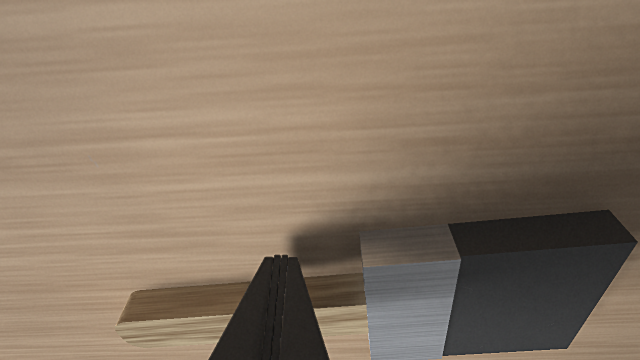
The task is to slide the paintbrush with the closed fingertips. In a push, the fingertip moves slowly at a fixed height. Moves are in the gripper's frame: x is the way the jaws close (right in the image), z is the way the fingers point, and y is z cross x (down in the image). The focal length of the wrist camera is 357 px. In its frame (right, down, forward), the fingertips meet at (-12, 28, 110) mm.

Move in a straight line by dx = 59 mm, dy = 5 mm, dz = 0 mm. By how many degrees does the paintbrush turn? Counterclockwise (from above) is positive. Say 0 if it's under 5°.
-14

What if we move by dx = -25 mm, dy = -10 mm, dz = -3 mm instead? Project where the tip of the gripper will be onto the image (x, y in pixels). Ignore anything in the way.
(189, 257)
